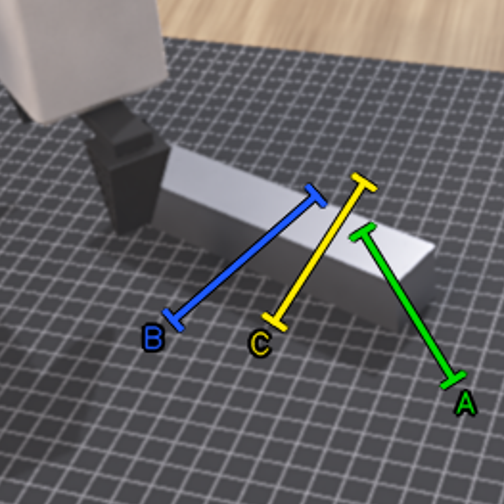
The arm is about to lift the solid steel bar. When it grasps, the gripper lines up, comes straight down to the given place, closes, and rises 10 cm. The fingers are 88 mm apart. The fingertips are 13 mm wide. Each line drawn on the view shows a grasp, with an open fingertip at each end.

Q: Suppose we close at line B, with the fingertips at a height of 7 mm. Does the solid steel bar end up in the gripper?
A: Yes.
